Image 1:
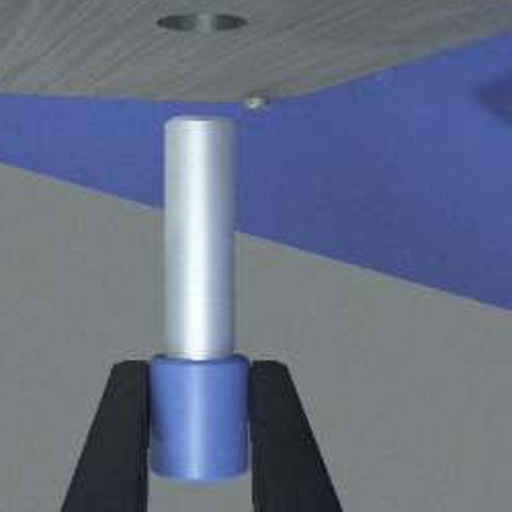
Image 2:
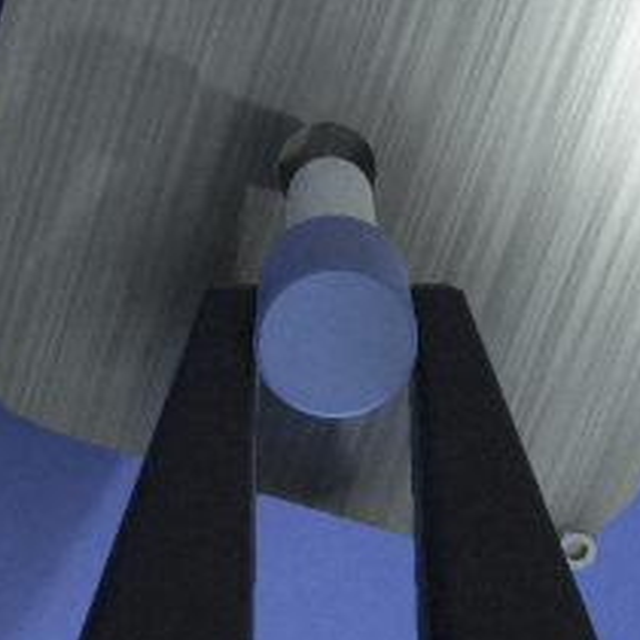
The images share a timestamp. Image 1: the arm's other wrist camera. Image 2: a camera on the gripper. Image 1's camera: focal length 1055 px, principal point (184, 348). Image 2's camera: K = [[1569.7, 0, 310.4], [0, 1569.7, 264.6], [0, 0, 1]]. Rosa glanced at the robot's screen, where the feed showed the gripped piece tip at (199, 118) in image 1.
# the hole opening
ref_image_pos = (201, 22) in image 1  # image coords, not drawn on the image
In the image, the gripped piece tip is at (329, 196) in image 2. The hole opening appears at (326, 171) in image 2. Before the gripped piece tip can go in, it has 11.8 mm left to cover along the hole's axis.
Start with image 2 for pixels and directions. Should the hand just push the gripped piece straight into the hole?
Yes. It's lined up and straight, so slide it straight in.

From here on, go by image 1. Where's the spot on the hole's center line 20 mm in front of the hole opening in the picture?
(201, 183)

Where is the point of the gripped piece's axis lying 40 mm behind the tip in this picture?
(199, 430)

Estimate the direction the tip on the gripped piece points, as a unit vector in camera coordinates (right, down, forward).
[0.00, -0.99, -0.10]

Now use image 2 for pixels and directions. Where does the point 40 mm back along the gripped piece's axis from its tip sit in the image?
(334, 320)

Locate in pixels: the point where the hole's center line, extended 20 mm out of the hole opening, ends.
(328, 218)

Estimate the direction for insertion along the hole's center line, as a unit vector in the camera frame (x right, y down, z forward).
[0.00, -0.30, 0.96]

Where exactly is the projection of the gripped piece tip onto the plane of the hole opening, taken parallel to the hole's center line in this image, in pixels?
(328, 170)

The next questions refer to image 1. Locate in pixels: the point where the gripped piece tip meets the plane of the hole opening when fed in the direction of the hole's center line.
(199, 23)
